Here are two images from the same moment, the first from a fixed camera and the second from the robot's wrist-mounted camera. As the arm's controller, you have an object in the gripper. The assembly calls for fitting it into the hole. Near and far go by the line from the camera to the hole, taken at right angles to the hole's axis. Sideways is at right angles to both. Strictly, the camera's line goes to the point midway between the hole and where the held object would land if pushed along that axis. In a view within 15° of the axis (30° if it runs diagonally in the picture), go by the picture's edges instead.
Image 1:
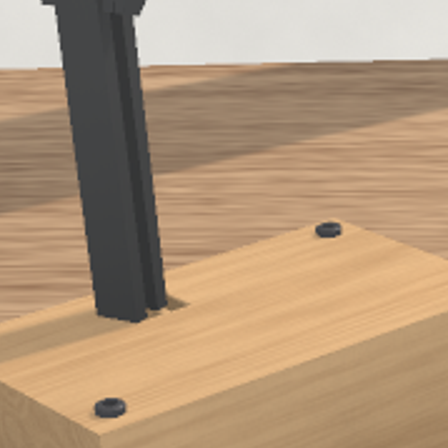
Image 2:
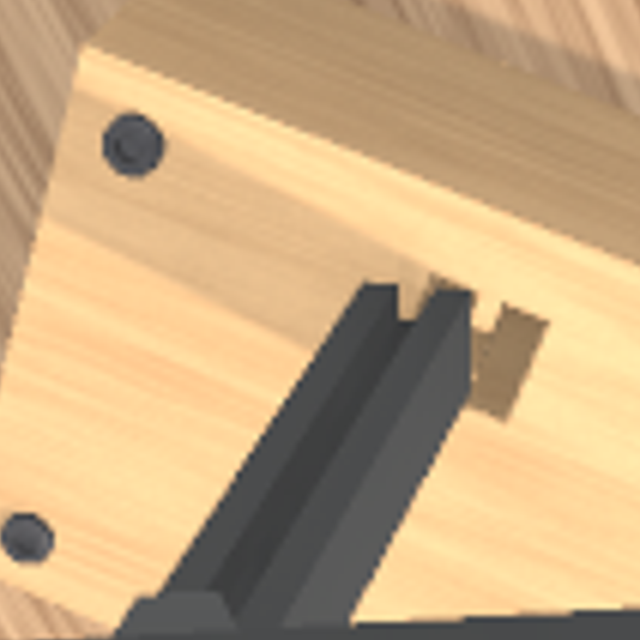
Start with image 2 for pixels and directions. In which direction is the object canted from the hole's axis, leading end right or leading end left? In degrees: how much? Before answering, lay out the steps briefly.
Leading end at (417, 337)
30 mm back along its center line: (294, 544)
If it were straight, that would be at (308, 545)
The difference has a component of 12.5 px left
At about 15.98 px/mm, that's 12.5 / 15.98 = 0.8 mm
Its rear end leans asin(0.8 / 30) = 2° that way, so its leading end points right
Answer: right, 2°
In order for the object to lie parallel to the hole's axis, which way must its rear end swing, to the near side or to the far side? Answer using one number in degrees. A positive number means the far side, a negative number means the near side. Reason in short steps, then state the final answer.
If it were straight, the object would be seen about 29° from end-on
It's seen about 30° from end-on
Its rear end leans 30 - 29 = 1° to the far side, so its leading end points to the near side
Answer: -1
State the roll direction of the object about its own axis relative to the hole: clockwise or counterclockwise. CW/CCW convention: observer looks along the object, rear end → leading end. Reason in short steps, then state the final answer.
Across its leading end, its midline runs from (364, 332) to (471, 342)
Matched to the hole, that would run from (366, 315) to (468, 358)
So it's rolled about 19° counterclockwise
Answer: counterclockwise
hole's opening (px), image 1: (151, 304)
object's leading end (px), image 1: (132, 310)
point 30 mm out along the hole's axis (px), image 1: (131, 120)
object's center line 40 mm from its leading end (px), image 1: (100, 61)
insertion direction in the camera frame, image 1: [0.05, 0.88, 0.48]
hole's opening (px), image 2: (468, 351)
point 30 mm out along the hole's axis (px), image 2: (367, 561)
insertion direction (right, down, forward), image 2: [0.30, -0.57, 0.77]
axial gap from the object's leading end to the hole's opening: 0.3 mm
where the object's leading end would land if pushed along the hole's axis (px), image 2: (418, 335)
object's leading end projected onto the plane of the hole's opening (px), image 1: (132, 311)
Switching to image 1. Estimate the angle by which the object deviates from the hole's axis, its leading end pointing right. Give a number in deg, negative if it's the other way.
1
